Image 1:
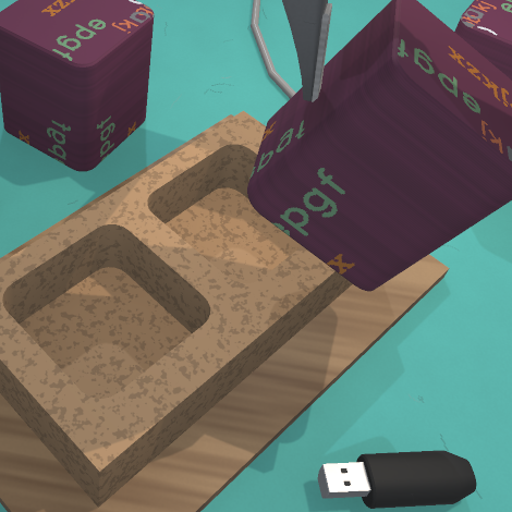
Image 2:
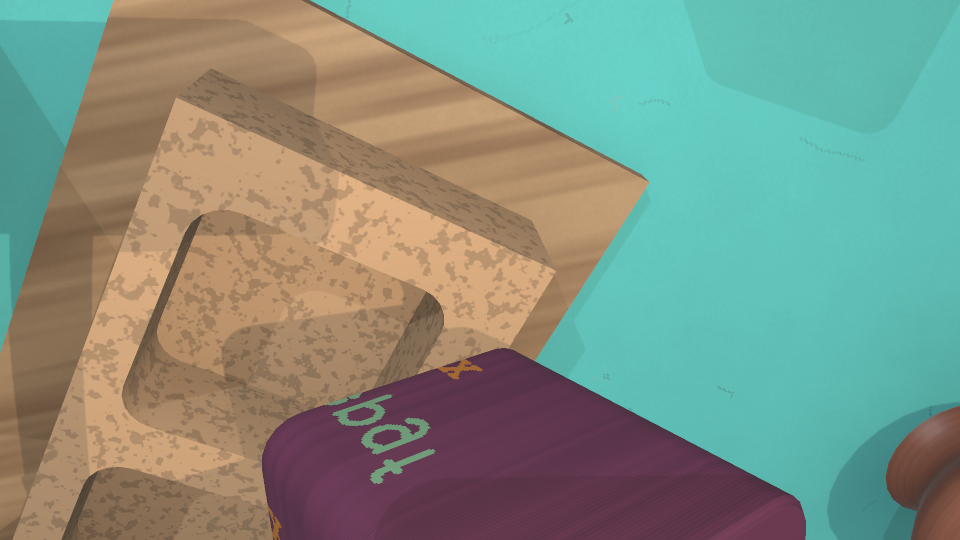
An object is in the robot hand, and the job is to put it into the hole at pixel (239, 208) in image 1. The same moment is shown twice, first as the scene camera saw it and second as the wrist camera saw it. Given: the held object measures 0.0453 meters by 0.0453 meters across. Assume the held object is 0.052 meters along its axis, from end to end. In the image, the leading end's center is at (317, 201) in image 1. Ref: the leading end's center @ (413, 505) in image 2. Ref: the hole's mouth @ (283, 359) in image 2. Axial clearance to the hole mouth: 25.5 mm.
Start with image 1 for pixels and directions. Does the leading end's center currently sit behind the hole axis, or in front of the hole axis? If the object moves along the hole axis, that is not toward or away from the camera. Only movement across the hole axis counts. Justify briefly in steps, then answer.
Image 1: leading end at (317, 201), hole at (239, 208)
Image 2: leading end at (413, 505), hole at (283, 359)
Let g be the gap along the axis, d the offset away from image 1's camera, and s the offset to the right in image 1
s ≈ 21.8 mm
In image 1 it looks 6.8 mm out along the axis: 0.68 g + 0.73 d - 0.05 s = 6.8
In image 2 it looks 18.6 mm out along the axis: 0.55 g - 0.8 d - 0.26 s = 18.6
Solving: g = 25.4 mm, d = -12.9 mm
=> in front
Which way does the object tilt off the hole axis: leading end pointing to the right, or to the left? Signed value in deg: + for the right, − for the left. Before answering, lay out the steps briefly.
Leading end at (317, 201)
50 mm back along its center line: (460, 86)
If it were straight, that would be at (367, 58)
The difference has a component of 102.2 px to the right
At about 4.39 px/mm, that's 102.2 / 4.39 = 23.3 mm
Its rear end leans asin(23.3 / 50) = 28° that way, so its leading end points to the left
=> -28
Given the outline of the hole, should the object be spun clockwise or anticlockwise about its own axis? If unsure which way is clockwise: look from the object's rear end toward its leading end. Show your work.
Across its leading end, its midline runs from (258, 156) to (375, 245)
Matched to the hole, that would run from (271, 141) to (366, 263)
So it's rolled about 28° anticlockwise
=> clockwise
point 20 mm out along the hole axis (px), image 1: (249, 164)
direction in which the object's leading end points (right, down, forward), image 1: [-0.53, 0.55, 0.65]
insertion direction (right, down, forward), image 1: [-0.05, 0.66, 0.75]
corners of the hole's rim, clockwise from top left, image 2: (199, 195), (457, 303), (350, 490), (111, 415)
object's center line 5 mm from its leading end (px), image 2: (429, 521)
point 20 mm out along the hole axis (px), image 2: (267, 429)
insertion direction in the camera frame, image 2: [-0.12, -0.43, 0.89]
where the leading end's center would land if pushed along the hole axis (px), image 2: (408, 408)
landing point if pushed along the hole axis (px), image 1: (298, 256)
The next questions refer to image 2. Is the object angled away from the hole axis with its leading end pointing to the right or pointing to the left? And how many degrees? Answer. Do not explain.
left, 26°
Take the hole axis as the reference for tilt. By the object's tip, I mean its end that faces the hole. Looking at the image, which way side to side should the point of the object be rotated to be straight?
Right
